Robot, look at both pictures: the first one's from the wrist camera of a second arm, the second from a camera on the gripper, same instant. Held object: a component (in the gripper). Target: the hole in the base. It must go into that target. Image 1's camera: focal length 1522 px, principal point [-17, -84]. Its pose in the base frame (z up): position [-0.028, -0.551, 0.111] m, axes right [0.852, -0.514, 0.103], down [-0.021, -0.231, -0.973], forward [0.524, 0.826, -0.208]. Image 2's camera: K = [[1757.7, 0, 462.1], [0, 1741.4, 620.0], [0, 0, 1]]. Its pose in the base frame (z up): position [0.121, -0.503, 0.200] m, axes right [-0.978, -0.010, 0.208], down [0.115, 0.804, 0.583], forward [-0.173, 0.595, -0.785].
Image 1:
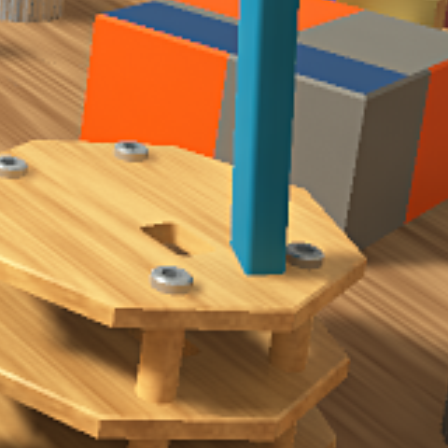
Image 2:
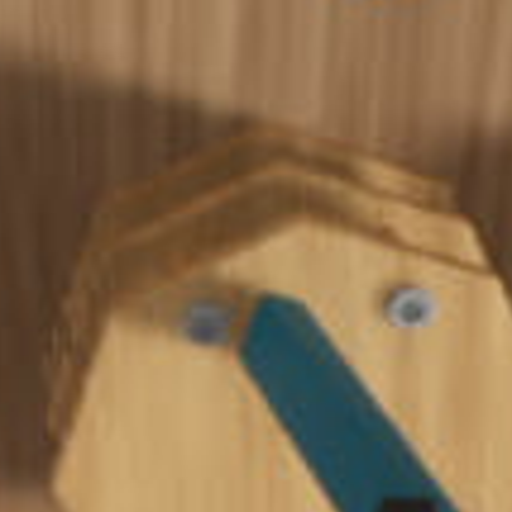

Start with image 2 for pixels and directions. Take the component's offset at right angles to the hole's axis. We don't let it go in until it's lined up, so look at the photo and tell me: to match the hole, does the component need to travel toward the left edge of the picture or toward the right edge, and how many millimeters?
Toward the right edge, 3.4 mm
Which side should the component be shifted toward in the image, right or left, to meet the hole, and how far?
Right, 3.4 mm
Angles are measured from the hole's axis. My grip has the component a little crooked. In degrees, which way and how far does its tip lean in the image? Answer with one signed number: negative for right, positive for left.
9°
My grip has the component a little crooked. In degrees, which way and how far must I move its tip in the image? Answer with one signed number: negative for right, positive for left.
-9°
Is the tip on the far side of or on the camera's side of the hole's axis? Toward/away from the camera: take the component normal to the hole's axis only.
camera's side
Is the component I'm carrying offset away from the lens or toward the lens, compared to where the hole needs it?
It's offset toward the lens.
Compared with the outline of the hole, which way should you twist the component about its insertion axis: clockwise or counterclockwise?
Twist it counterclockwise.
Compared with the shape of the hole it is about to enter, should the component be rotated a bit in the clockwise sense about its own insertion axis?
No
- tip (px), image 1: [257, 257]
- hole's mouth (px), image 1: [177, 238]
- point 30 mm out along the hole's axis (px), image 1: [207, 22]
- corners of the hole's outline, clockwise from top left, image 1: [136, 227], [174, 221], [219, 250], [180, 257]
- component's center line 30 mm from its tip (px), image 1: [266, 42]
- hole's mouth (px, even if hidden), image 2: [323, 401]
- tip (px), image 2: [270, 331]
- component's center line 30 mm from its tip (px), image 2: [359, 460]
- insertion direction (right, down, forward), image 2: [-0.21, -0.58, 0.79]
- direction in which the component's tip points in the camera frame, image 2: [-0.36, -0.53, 0.77]
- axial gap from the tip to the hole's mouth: 0.8 mm
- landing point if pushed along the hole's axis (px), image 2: [269, 327]
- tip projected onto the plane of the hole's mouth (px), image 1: [256, 263]
